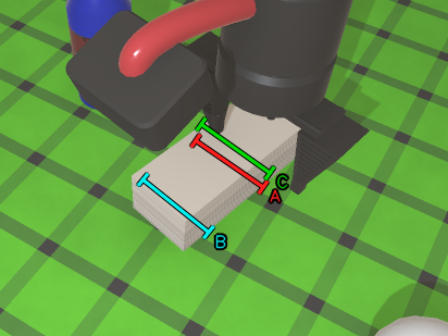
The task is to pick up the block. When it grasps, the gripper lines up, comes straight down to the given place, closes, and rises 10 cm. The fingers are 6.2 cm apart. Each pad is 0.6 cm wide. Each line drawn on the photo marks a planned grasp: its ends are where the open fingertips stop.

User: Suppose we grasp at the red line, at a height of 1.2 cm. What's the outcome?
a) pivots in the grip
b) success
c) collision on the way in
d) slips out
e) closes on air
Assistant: b
